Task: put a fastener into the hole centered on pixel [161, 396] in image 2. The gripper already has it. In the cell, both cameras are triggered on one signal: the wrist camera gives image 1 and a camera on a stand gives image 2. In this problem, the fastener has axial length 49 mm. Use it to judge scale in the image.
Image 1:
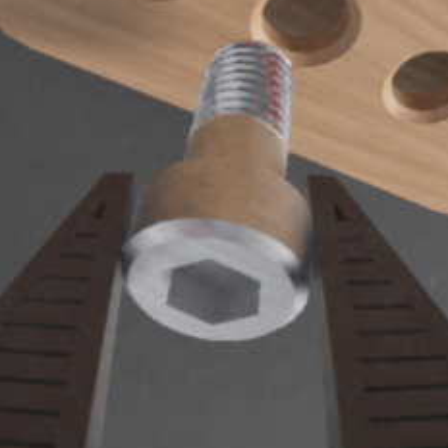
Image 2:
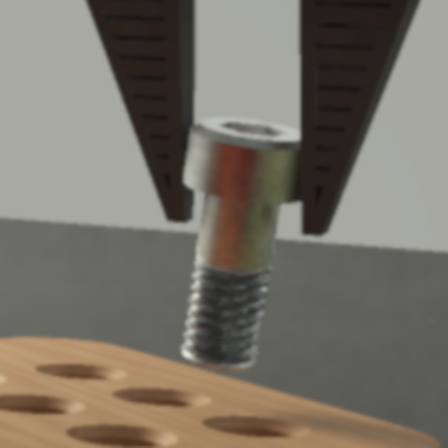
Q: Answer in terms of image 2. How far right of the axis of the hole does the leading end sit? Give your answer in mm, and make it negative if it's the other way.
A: +11.3
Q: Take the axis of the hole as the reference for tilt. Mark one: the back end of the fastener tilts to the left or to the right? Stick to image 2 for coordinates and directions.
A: right
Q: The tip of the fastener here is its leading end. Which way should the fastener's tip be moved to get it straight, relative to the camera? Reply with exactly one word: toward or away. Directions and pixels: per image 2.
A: toward
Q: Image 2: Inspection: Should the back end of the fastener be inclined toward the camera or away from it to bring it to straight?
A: The back end should be inclined 8.8° away from the camera.
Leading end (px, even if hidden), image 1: (251, 74)
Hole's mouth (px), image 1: (306, 24)
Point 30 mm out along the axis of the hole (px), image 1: (321, 143)
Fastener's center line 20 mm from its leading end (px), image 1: (238, 146)
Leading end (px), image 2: (218, 358)
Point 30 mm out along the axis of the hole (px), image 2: (171, 255)
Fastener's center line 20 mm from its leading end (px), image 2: (232, 267)
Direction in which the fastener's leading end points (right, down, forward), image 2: [-0.12, 0.95, 0.28]
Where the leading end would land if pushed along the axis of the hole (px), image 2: (215, 400)
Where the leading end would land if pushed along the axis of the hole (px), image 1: (250, 43)
